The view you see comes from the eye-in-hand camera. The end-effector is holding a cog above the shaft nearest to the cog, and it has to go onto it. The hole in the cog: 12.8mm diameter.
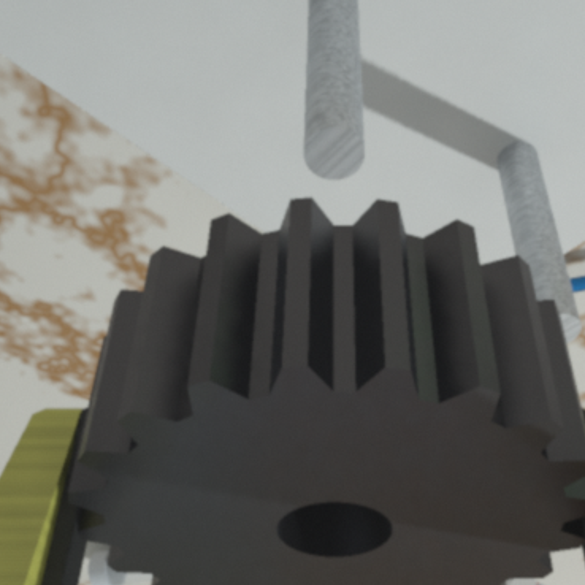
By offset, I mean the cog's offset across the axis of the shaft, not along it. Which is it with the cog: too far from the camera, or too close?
Too far from the camera, 1.5 mm.

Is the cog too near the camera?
No

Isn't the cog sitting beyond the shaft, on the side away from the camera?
Yes
